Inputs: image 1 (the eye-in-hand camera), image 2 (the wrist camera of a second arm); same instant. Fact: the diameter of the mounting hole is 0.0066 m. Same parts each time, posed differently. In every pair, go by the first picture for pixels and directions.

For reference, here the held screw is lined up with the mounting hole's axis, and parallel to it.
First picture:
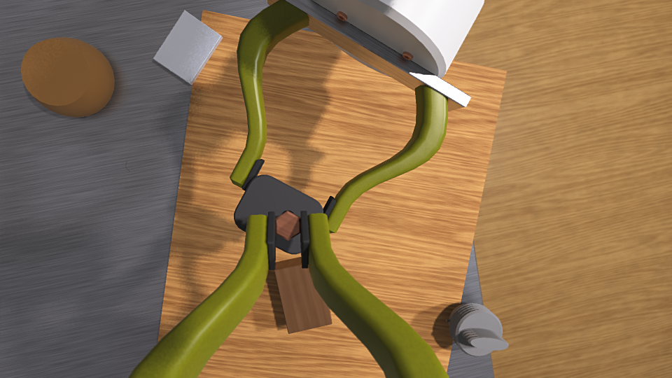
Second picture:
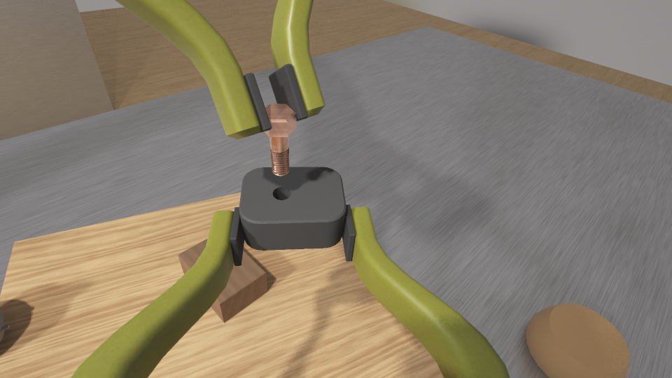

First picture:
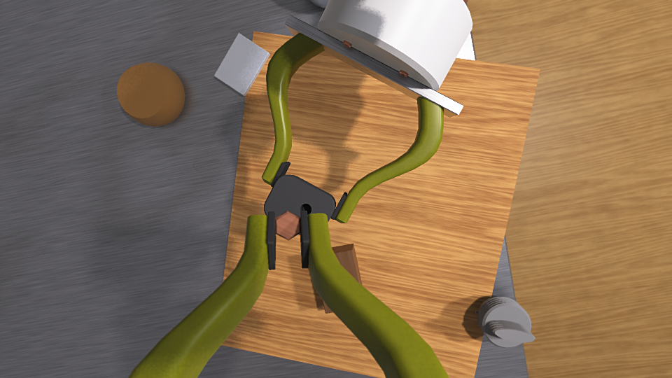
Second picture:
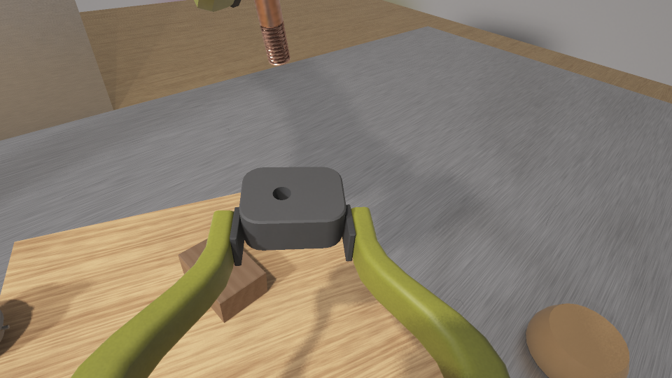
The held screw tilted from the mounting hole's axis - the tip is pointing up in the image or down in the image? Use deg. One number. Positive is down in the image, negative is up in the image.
1

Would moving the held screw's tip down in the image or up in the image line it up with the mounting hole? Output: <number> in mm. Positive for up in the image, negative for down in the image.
0.4

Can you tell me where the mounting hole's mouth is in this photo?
[305, 209]

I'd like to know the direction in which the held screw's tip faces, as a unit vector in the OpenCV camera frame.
[-0.13, -0.01, 0.99]

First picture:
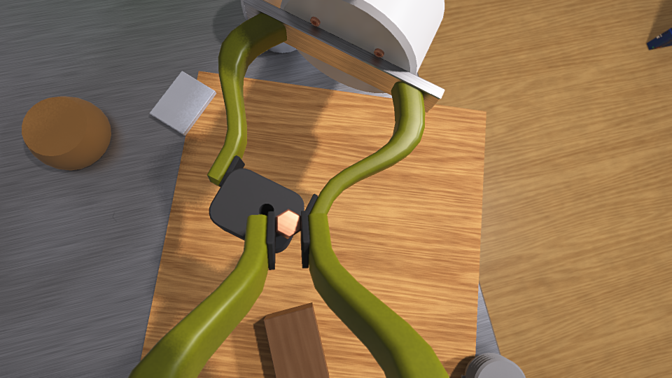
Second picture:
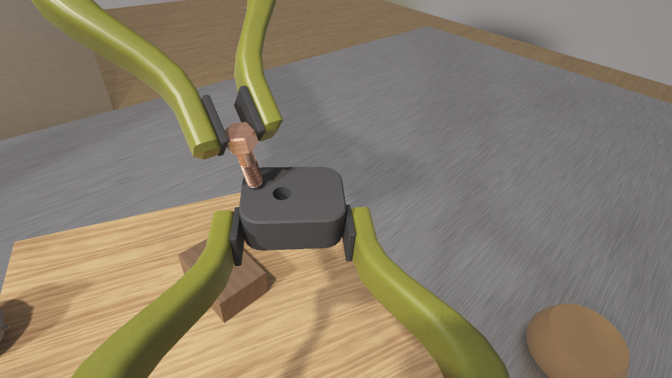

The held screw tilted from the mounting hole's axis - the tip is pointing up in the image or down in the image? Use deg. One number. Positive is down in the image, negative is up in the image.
-3

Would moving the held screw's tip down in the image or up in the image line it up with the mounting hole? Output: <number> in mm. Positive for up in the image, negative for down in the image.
7.8

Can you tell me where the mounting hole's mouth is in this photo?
[266, 210]

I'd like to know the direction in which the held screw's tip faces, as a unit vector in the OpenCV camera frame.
[-0.25, 0.19, 0.95]

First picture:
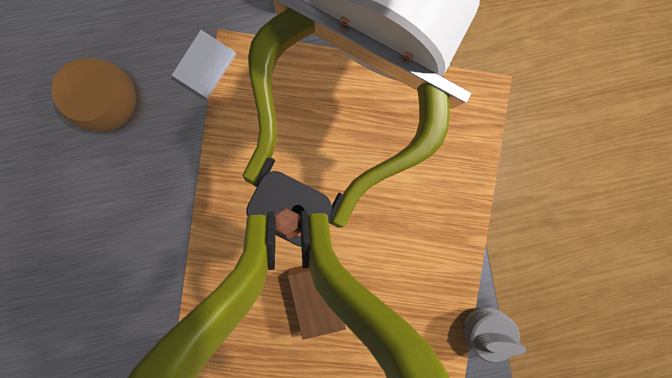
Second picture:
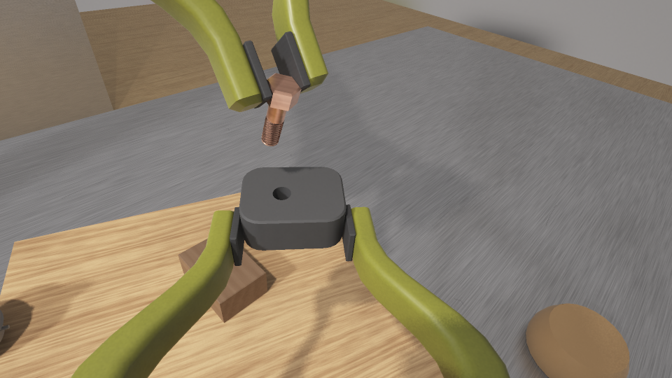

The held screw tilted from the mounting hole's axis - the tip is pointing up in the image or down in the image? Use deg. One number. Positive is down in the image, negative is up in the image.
12

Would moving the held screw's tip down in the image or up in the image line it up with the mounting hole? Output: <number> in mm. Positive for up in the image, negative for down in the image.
7.8

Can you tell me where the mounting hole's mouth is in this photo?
[297, 211]

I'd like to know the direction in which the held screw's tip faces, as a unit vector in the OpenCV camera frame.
[0.06, 0.24, 0.97]
